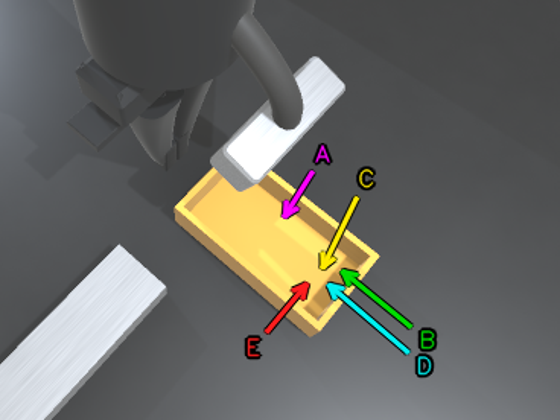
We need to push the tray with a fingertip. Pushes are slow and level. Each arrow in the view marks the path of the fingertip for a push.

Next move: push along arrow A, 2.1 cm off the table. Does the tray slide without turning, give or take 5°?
Yes.
